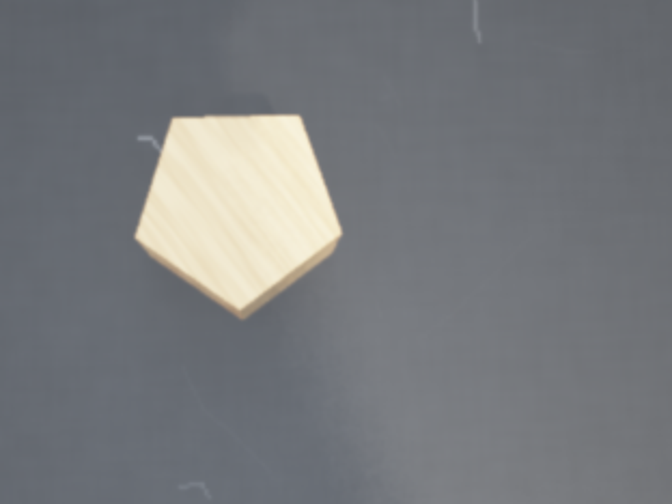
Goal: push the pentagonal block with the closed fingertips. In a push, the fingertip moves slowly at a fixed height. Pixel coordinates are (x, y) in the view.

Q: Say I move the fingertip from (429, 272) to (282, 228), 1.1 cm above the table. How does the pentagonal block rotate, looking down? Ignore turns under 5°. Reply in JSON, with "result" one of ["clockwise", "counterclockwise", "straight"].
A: {"result": "straight"}
